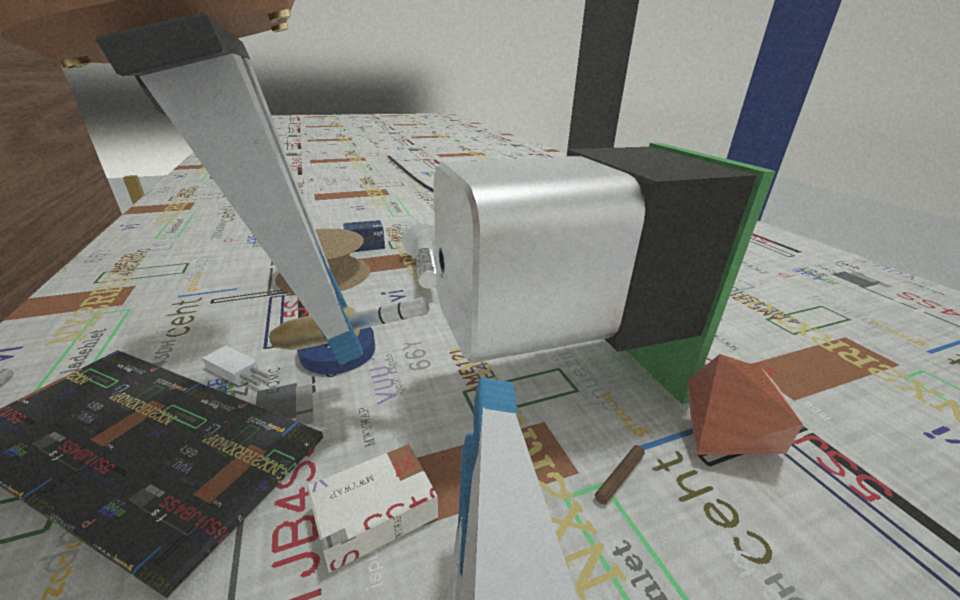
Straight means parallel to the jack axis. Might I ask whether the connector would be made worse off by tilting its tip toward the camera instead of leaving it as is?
Yes
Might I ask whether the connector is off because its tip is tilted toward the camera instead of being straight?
Yes
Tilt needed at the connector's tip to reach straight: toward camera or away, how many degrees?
Away, 28°
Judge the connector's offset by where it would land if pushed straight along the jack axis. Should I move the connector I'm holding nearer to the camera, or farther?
I should move it farther.
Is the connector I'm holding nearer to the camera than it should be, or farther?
It's nearer than it should be.
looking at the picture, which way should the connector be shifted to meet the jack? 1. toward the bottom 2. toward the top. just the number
2
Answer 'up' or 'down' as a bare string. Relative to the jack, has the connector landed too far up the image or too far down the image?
down
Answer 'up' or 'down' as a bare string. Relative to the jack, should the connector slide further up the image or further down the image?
up
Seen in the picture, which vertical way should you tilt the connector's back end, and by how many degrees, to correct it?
Up, 6°
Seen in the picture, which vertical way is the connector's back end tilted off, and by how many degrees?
Down, 6°
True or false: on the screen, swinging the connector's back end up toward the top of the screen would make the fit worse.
False
